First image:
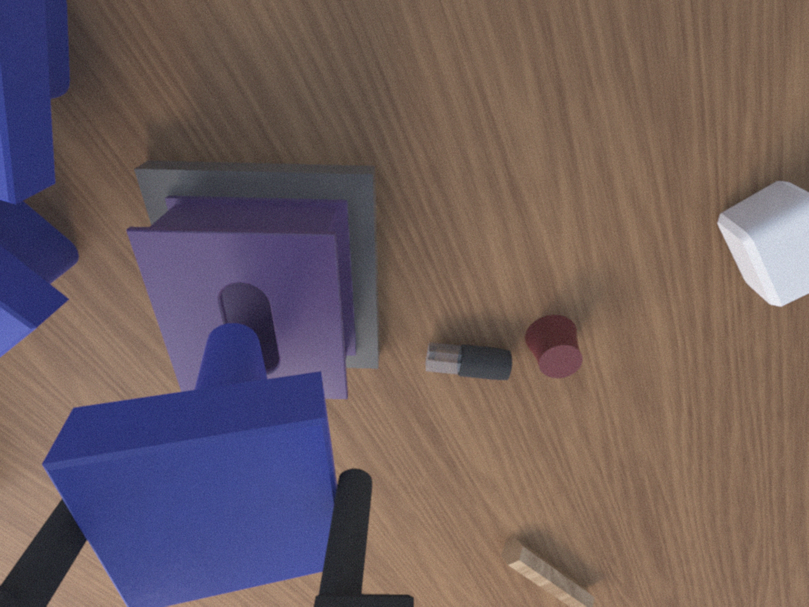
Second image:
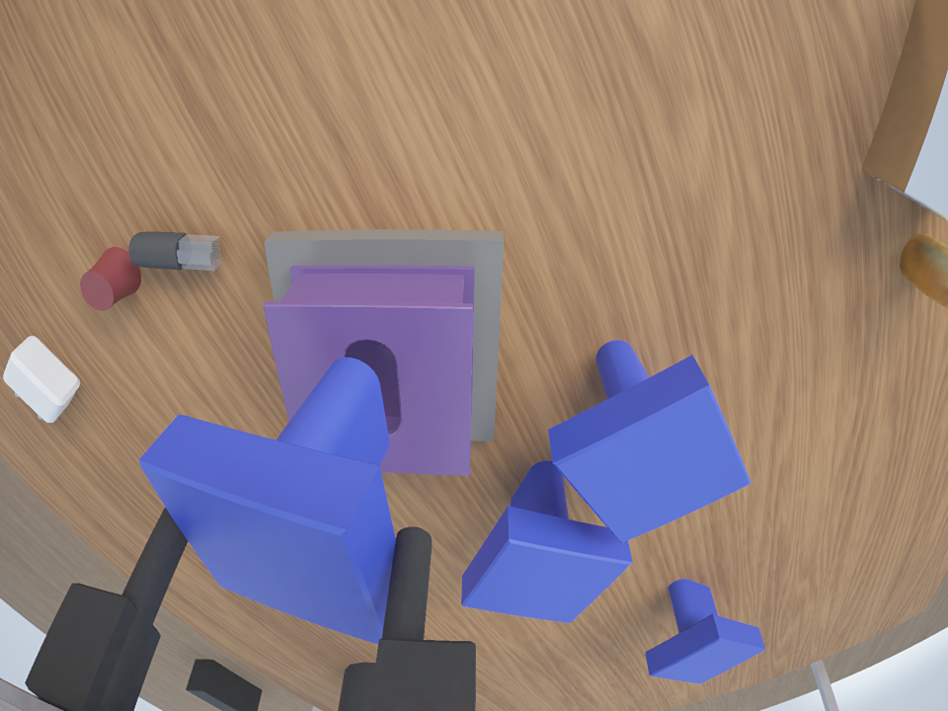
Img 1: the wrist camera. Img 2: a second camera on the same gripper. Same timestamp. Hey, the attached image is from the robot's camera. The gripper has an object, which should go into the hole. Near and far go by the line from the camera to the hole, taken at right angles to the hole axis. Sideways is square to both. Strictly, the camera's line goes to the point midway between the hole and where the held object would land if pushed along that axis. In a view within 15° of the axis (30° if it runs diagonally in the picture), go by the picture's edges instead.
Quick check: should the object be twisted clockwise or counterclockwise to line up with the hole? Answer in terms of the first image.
clockwise
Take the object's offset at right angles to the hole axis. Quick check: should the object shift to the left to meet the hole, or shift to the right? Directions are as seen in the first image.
It should shift to the left.
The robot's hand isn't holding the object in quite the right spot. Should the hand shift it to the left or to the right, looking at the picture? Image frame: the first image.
It should shift it to the left.
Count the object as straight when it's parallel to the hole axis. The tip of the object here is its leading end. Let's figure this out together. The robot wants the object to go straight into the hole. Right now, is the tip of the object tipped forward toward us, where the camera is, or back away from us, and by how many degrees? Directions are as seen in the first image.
Back away from us, 9 degrees.
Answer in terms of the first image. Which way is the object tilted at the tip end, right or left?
Left
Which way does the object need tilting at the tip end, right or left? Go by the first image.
Right
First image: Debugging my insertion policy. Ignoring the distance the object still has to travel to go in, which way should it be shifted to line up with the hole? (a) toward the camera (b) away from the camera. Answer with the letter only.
a
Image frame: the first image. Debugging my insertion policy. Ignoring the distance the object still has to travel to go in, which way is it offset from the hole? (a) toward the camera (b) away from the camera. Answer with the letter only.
b
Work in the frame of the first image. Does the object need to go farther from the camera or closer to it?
Closer to the camera, by 4 mm.
